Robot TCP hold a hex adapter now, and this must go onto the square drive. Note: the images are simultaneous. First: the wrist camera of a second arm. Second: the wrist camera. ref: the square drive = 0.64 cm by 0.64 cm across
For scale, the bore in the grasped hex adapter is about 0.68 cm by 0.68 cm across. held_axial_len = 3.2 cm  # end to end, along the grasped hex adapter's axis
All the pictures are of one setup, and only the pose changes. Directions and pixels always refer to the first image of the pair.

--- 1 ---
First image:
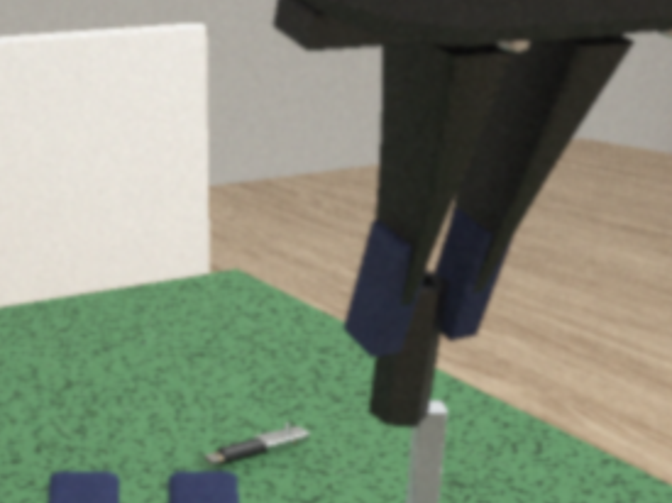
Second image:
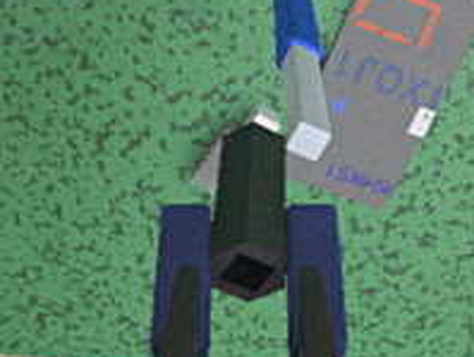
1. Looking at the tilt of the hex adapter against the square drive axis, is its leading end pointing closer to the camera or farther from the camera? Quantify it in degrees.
6.2 degrees farther
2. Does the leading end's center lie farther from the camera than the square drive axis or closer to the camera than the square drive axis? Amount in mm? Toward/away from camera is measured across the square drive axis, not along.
7.4 mm closer
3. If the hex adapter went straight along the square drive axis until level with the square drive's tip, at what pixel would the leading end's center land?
(397, 418)

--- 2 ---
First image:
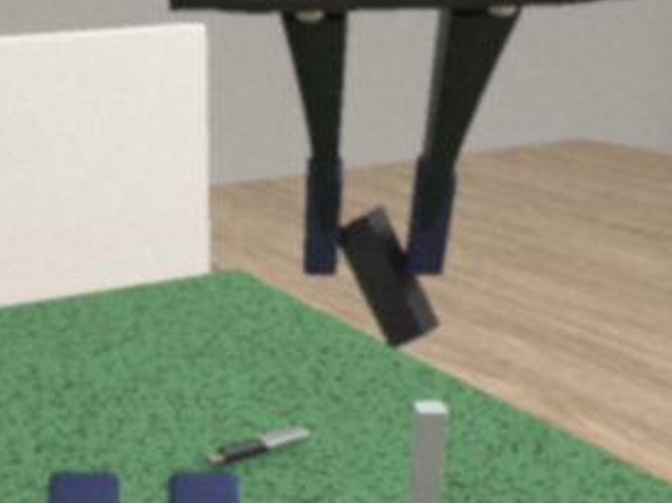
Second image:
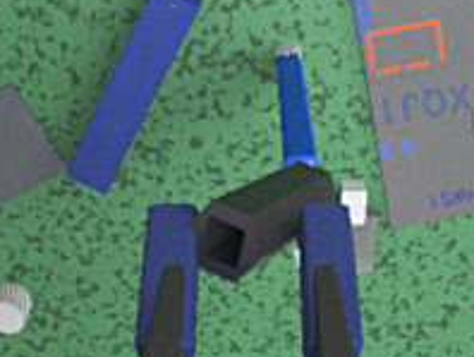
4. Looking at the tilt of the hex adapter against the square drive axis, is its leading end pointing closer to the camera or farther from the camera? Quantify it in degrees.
10.5 degrees closer
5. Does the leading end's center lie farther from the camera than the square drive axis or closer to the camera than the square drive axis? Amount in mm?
21.0 mm farther
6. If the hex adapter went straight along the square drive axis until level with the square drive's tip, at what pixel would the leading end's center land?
(412, 373)

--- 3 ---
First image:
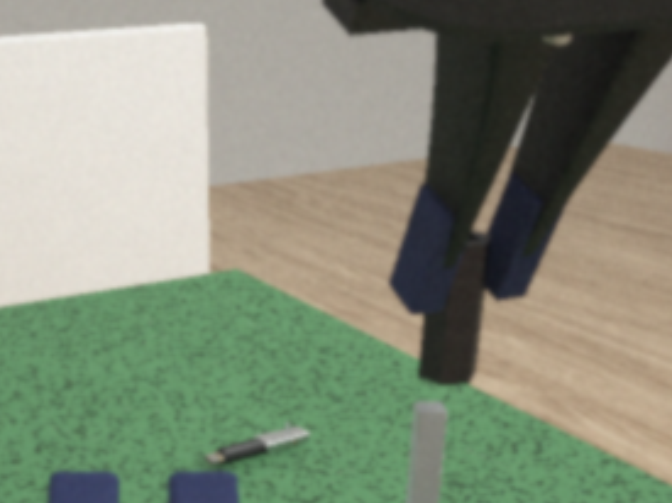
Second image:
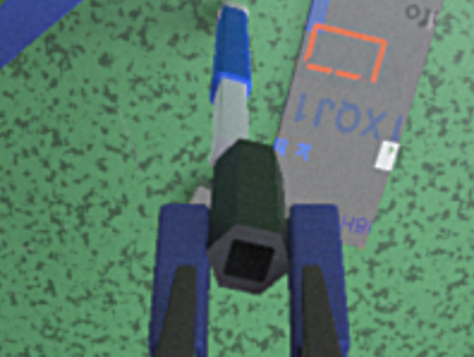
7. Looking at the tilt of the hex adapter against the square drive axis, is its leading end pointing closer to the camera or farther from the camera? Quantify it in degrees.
2.3 degrees farther
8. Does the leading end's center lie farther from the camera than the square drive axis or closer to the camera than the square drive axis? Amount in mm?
2.4 mm farther
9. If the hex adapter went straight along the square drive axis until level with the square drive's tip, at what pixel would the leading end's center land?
(444, 404)

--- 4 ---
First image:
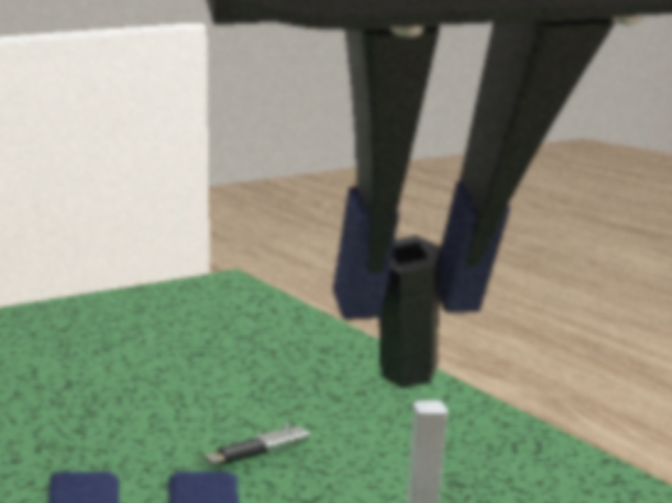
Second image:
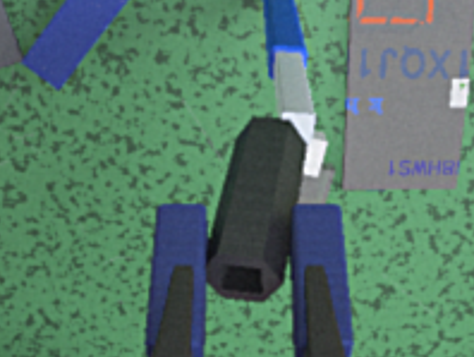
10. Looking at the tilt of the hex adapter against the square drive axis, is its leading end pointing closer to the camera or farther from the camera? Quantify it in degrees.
21.0 degrees farther
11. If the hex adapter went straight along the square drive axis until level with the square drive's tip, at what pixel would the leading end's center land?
(406, 406)

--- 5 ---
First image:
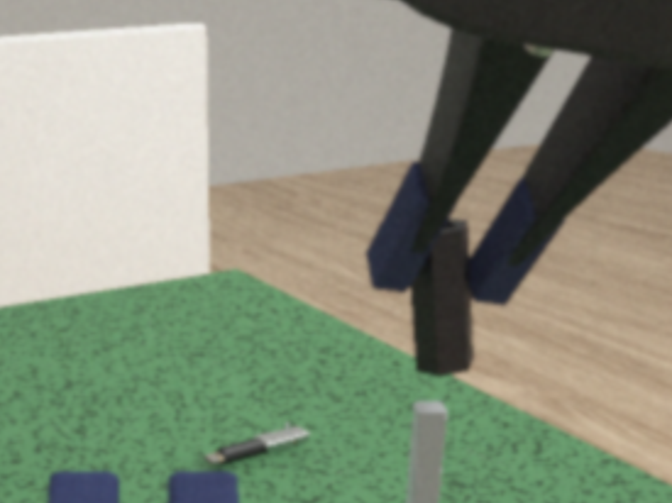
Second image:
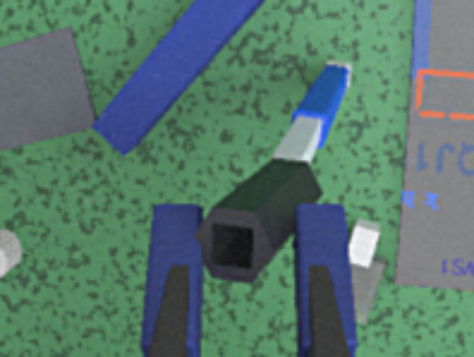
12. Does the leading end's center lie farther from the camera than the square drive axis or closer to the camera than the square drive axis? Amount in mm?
1.1 mm farther
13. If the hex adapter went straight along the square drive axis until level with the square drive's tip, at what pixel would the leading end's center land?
(441, 406)

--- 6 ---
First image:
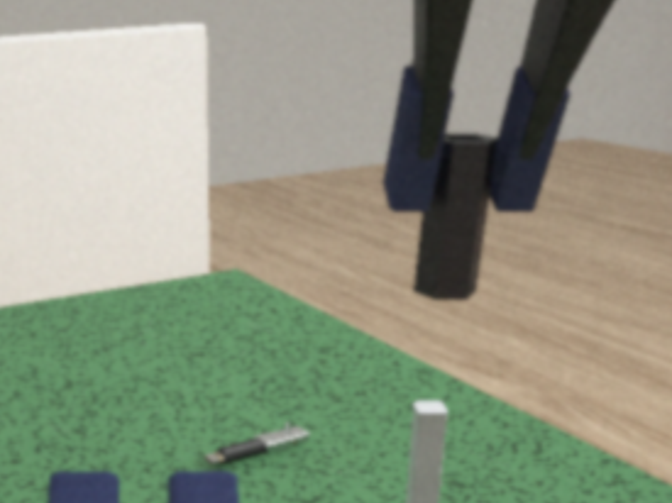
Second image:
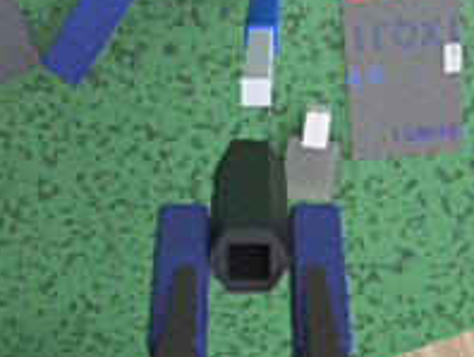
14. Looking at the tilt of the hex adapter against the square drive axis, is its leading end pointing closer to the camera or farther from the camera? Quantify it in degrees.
0.0 degrees
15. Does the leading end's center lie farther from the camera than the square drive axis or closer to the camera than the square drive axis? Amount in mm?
4.3 mm closer
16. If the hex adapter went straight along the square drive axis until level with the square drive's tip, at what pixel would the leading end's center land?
(433, 414)
